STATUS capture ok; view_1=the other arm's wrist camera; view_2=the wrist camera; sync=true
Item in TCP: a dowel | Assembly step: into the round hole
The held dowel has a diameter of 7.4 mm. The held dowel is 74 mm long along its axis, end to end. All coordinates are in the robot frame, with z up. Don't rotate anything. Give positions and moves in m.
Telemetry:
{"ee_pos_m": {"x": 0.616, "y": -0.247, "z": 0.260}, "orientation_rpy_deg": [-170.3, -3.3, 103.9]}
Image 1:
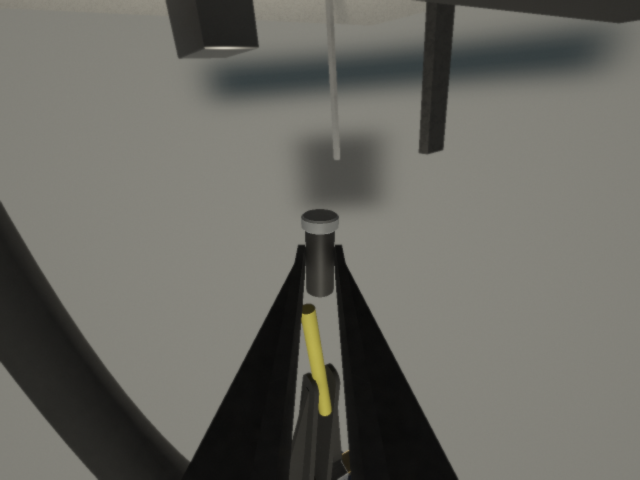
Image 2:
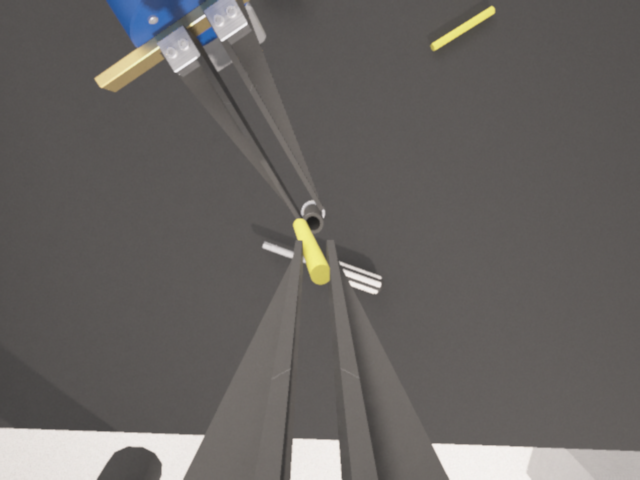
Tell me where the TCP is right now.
{"x": 0.616, "y": -0.247, "z": 0.260}
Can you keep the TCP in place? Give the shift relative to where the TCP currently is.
{"x": 0.000, "y": 0.000, "z": 0.000}
